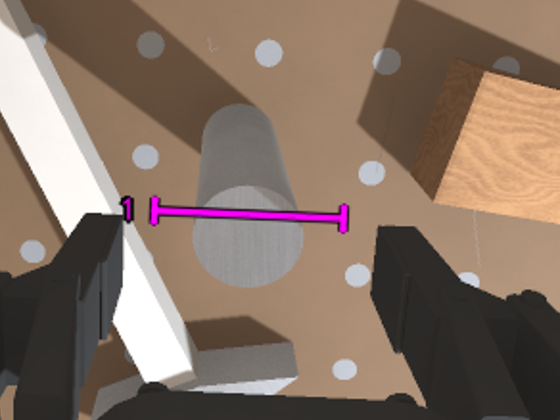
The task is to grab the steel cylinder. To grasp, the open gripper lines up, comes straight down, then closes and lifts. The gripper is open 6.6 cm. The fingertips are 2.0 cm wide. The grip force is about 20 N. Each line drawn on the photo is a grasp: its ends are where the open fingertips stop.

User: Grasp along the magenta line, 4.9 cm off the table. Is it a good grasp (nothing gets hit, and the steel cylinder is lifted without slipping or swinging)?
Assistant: Yes.
